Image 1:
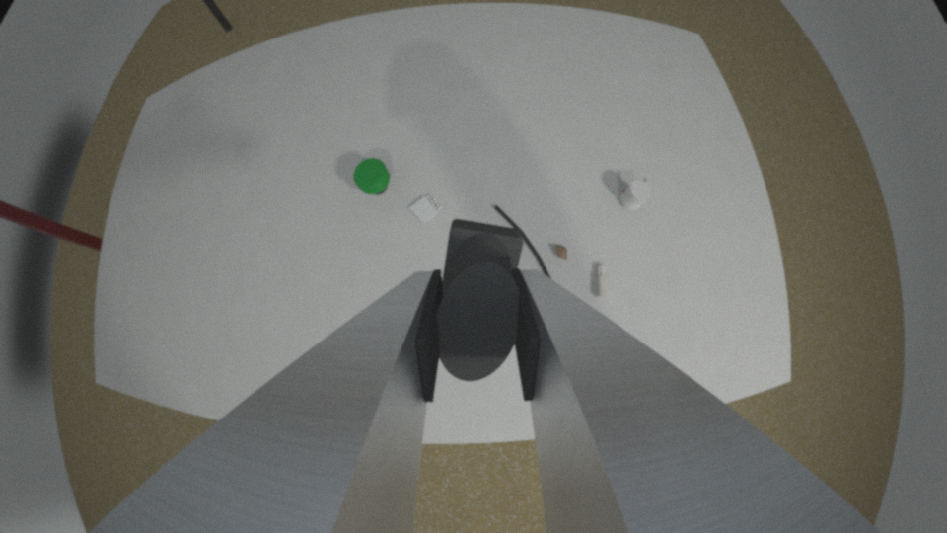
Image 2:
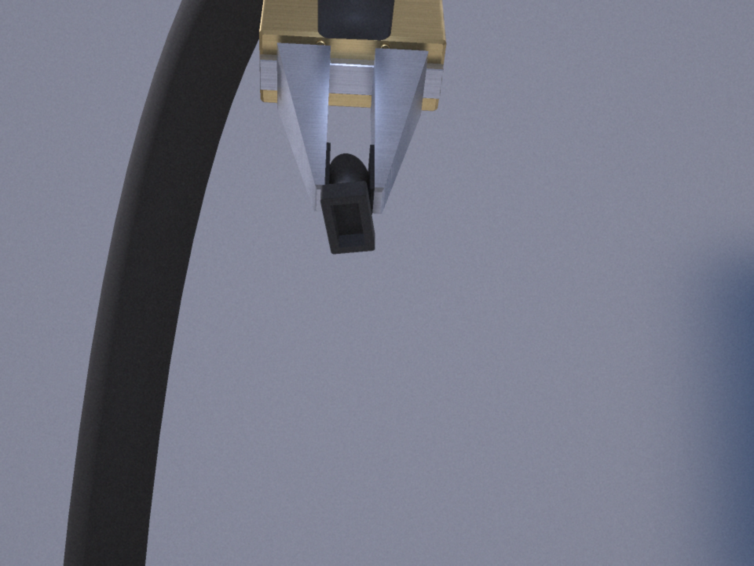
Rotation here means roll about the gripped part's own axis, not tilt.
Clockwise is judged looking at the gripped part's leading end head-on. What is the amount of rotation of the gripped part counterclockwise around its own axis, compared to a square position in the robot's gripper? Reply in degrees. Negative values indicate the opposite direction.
11
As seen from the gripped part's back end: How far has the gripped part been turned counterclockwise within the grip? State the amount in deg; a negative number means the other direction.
-11
